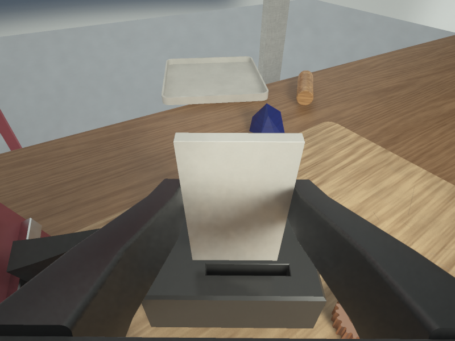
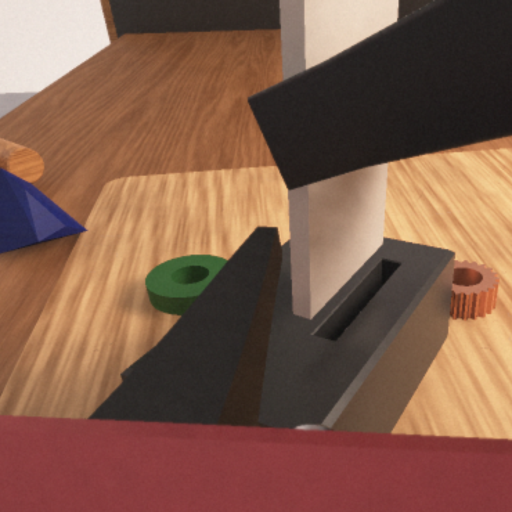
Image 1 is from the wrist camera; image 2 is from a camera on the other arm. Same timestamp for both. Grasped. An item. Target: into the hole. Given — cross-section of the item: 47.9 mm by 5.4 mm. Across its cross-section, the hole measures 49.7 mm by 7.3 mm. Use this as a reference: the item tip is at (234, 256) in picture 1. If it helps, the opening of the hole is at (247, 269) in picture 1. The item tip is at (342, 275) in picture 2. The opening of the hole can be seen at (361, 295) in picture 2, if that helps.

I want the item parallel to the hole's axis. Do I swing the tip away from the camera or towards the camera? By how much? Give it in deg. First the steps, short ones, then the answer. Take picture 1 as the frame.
Tip at (234, 256)
50 mm back along its center line: (236, 198)
If it were straight, that would be at (236, 194)
The difference has a component of 4.3 px towards the camera
At about 1.57 px/mm, that's 4.3 / 1.57 = 2.7 mm
Its top leans asin(2.7 / 50) = 3° that way, so its tip points away from the camera
So: 3° towards

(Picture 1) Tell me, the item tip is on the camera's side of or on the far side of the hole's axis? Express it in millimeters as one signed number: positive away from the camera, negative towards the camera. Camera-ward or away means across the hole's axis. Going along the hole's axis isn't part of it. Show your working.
Picture 1: tip at (234, 256), hole at (247, 269)
Picture 2: tip at (342, 275), hole at (361, 295)
Let g be the gap along the axis, d the offset away from picture 1's camera, and s the offset to the right in picture 1
s ≈ -8.0 mm
In picture 1 it looks 6.4 mm out along the axis: 0.51 g + 0.86 d + 0.04 s = 6.4
In picture 2 it looks 5.7 mm out along the axis: 0.85 g + 0.27 d + 0.45 s = 5.7
Solving: g = 10.4 mm, d = 1.6 mm
So: 1.6
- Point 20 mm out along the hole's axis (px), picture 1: (249, 249)
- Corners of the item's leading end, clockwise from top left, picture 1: (193, 251), (275, 252), (276, 260), (192, 260)
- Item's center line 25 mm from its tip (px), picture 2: (343, 196)
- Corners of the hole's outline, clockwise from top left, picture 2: (381, 258), (401, 262), (335, 340), (312, 334)
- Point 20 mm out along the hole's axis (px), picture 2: (360, 237)
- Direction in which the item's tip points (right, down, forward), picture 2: [-0.03, 0.80, 0.60]
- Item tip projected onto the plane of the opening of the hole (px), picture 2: (343, 305)
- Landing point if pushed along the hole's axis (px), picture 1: (234, 266)
